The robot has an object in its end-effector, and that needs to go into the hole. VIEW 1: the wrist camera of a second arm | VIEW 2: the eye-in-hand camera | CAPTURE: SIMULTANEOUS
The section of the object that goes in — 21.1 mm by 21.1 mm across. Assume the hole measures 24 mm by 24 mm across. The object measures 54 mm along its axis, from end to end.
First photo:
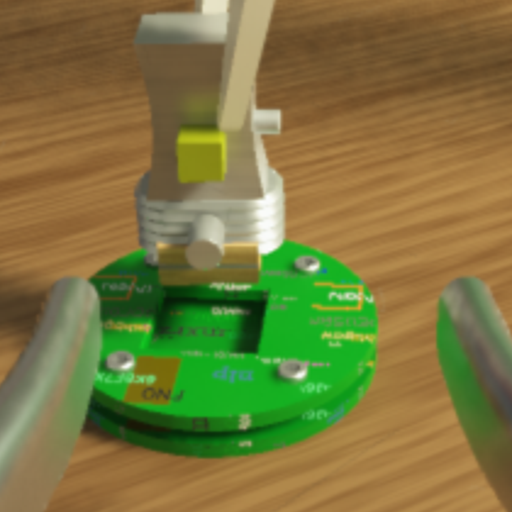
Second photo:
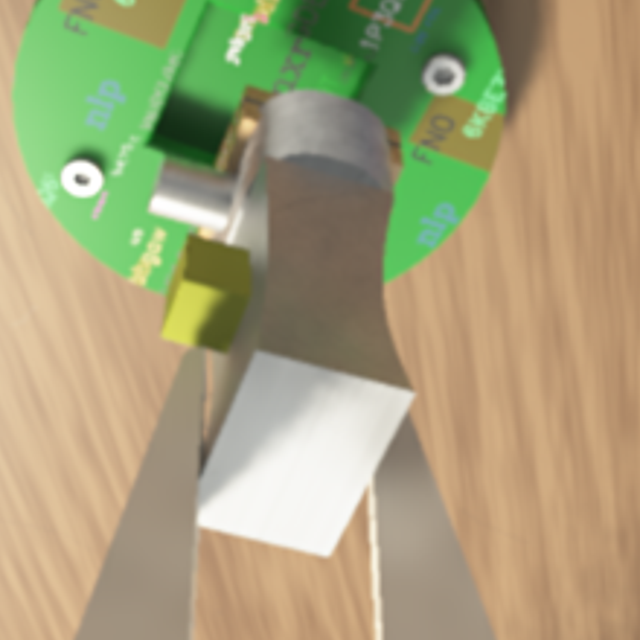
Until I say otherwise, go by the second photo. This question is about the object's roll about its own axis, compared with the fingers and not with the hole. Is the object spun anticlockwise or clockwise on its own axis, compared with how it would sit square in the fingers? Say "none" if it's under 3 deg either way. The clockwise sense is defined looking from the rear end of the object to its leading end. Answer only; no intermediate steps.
clockwise
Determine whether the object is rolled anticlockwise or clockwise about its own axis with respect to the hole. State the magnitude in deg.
5 deg anticlockwise
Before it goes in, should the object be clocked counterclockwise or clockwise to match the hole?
clockwise
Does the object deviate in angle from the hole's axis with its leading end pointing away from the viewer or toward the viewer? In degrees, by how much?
1 deg away
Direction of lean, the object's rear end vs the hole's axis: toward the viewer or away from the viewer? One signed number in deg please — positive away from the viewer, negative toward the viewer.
-1
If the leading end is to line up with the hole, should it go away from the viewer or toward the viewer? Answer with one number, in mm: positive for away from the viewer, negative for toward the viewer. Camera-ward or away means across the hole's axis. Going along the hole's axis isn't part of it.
-3.1
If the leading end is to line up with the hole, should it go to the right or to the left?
left
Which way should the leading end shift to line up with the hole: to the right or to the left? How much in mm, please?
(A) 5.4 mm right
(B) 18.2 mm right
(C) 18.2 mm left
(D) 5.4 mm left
D
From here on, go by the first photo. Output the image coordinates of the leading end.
[213, 258]
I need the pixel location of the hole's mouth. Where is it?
[207, 316]
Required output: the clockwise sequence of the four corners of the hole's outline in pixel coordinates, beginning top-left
[163, 284], [268, 288], [256, 352], [142, 347]
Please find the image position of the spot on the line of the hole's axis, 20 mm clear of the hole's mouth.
[203, 237]
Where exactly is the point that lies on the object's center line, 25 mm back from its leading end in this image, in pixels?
[207, 157]
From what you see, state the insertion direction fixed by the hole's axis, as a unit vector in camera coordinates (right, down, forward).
[0.03, 0.90, 0.43]
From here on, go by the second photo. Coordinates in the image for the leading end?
[296, 168]
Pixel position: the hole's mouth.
[258, 106]
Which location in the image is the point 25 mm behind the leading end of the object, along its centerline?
[295, 282]
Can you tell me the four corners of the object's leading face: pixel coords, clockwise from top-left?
[248, 85], [394, 129], [341, 246], [203, 206]
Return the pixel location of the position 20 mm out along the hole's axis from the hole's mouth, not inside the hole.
[255, 186]
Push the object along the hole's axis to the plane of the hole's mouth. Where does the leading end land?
[296, 125]
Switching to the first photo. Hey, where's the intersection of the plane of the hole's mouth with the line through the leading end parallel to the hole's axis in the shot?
[215, 300]
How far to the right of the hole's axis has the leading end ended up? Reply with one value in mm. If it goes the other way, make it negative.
+1.9
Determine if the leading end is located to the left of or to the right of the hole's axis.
right
